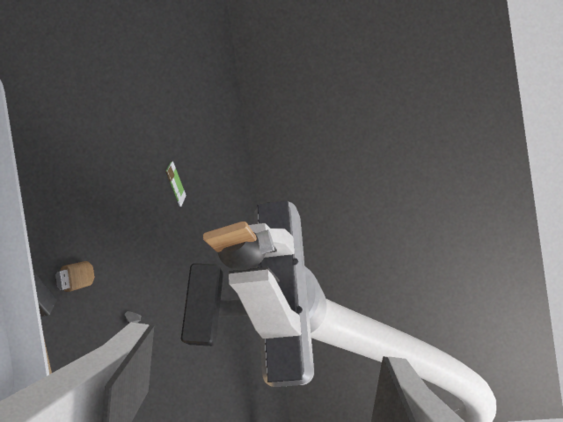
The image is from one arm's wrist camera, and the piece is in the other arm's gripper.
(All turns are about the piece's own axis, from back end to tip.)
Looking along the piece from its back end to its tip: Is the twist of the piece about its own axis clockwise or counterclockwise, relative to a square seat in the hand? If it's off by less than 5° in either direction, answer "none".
clockwise
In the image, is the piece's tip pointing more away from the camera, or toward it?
toward
